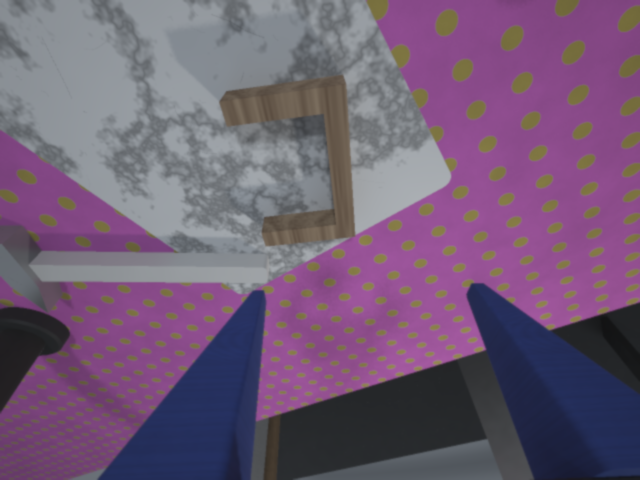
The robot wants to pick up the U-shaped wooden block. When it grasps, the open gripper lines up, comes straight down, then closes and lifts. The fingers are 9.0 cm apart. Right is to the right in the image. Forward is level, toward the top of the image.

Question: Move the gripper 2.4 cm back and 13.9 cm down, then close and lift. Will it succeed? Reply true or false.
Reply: false

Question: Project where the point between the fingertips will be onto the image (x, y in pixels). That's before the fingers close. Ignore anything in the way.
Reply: (340, 179)

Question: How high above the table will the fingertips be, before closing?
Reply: 2.9 cm
